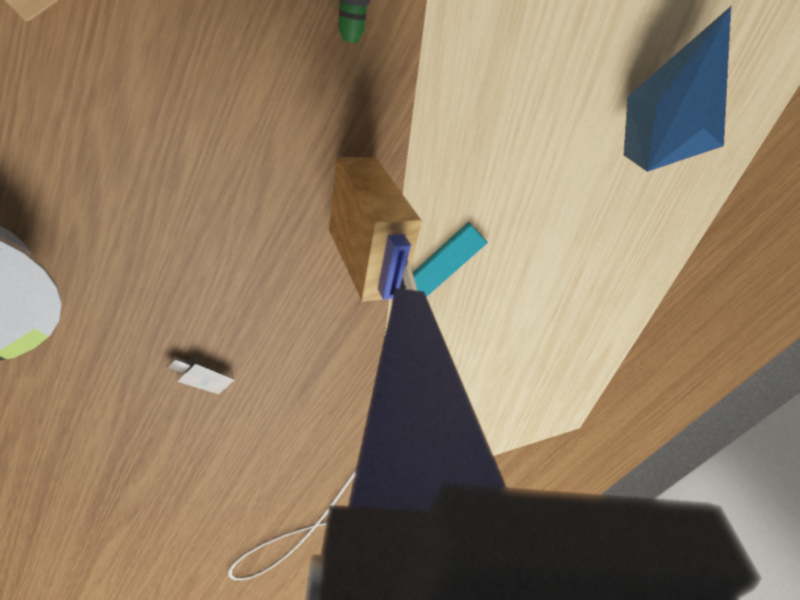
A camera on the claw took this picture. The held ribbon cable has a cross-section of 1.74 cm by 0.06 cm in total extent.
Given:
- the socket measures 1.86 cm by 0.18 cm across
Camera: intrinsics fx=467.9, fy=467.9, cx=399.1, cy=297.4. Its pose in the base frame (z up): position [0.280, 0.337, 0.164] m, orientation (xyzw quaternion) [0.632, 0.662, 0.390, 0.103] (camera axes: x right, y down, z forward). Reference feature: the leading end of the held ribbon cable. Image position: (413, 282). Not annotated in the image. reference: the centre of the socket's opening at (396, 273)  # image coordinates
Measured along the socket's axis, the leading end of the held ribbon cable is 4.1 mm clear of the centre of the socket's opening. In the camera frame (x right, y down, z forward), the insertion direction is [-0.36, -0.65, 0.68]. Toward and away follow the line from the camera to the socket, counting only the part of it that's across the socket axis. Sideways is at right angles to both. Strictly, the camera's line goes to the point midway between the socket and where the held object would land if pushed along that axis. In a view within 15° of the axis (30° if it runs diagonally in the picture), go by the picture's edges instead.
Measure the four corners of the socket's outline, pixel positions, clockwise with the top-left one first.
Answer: (399, 251), (404, 250), (394, 294), (389, 295)
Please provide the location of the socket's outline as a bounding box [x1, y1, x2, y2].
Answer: [389, 250, 404, 295]
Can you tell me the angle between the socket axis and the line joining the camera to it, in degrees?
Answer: 45
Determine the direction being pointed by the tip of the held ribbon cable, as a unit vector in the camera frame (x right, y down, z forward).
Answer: [0.17, -0.60, 0.78]
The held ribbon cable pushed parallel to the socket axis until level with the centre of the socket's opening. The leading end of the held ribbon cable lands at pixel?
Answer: (409, 274)
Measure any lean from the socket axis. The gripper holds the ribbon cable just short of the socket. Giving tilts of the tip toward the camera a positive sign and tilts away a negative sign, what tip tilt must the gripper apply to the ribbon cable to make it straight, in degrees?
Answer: +19°
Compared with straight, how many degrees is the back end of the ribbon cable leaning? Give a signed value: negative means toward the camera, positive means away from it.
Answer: -19°
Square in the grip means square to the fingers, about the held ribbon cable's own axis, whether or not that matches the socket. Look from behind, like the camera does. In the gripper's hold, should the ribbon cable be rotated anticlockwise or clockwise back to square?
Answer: It should be rotated clockwise by 25 degrees.
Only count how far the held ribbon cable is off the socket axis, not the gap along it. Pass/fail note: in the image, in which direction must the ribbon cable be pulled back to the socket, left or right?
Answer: Left
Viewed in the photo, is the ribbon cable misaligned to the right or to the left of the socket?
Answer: Right
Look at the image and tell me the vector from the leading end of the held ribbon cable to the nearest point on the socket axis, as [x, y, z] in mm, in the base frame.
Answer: [-0.9, -4.8, 0.0]
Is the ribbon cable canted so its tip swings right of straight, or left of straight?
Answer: Right
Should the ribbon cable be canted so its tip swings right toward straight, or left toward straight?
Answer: Left
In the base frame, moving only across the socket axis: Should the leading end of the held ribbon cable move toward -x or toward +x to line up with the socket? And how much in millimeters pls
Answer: 1 mm -x
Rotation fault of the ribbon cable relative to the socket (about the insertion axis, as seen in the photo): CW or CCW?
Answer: CCW
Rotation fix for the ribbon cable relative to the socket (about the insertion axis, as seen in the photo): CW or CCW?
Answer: CW
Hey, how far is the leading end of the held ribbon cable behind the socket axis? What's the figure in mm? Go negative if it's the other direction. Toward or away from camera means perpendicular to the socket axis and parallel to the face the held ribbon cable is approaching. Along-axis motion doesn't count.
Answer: 3
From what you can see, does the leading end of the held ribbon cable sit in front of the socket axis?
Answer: No
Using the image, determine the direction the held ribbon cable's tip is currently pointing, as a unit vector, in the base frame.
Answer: [0.01, 0.52, -0.86]
